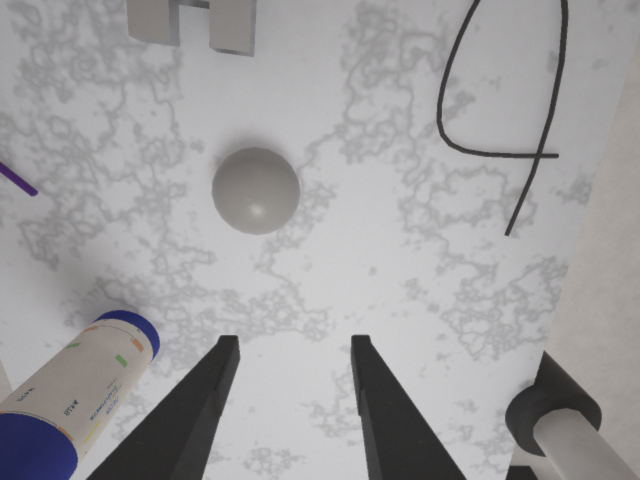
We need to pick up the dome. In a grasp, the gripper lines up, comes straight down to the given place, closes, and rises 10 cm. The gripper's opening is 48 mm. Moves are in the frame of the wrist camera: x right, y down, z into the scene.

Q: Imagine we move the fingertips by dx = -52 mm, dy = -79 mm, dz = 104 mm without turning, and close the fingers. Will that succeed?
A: No.
